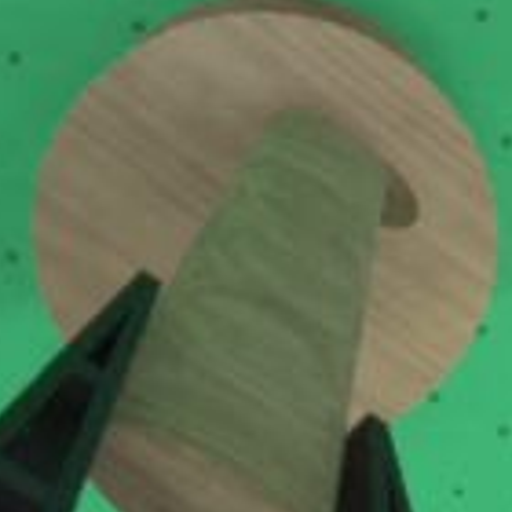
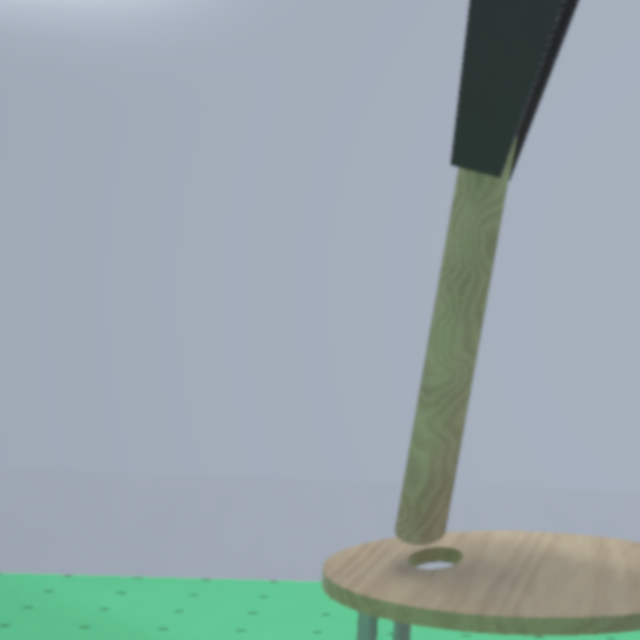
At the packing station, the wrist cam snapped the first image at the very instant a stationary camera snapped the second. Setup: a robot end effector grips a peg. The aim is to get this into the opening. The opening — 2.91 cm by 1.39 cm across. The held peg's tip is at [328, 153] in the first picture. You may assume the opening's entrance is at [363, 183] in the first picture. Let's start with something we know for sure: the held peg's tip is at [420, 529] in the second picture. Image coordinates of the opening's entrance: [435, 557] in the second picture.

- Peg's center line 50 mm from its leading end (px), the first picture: [293, 247]
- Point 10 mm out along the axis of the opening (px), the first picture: [366, 197]
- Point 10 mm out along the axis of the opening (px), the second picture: [437, 520]
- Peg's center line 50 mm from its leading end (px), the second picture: [453, 342]
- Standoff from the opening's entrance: 10 mm
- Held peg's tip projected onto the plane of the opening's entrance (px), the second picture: [418, 566]
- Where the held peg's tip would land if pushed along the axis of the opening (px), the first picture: [327, 142]
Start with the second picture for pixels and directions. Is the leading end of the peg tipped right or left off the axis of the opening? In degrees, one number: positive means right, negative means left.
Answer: -6
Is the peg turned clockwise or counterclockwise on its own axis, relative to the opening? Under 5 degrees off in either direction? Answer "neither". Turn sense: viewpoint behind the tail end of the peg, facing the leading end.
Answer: neither
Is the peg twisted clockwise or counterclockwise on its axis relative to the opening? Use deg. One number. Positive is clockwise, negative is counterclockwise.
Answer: -2
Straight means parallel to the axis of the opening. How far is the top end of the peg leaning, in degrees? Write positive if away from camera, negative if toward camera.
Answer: -6°
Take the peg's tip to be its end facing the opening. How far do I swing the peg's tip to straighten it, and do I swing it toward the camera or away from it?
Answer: 6°, toward the camera
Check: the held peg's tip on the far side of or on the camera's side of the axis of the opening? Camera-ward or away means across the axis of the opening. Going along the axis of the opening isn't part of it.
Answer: Camera's side
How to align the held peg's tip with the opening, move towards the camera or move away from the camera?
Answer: Away
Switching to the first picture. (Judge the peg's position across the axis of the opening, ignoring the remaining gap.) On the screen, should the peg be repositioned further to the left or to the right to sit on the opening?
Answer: It should be repositioned further to the right.
